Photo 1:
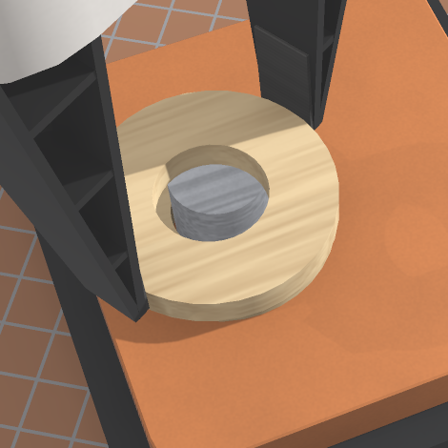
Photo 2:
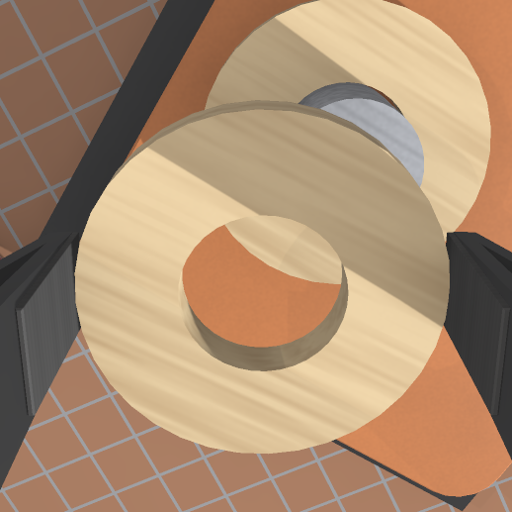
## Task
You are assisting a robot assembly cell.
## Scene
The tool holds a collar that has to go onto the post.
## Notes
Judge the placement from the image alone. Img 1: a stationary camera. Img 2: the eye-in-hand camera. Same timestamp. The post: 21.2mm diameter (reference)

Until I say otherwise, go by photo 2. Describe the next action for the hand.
Move the collar 0.016 m to the right and 0.009 m nearer to the camera. Then slide it straight on.
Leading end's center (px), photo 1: (213, 211)
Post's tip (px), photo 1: (216, 171)
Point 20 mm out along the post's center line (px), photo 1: (207, 115)
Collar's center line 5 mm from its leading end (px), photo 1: (211, 197)
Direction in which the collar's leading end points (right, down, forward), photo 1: [-0.03, 0.57, 0.82]
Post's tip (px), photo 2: (354, 168)
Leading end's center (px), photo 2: (262, 276)
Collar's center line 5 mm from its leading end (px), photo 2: (263, 290)
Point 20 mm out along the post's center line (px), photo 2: (372, 206)
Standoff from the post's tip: 0.013 m
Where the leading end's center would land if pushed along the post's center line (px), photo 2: (262, 244)
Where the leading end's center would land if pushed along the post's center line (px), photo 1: (219, 246)

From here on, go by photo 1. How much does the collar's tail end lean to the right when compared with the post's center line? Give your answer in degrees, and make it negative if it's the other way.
2

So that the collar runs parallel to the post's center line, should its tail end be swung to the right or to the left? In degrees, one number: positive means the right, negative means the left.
-2
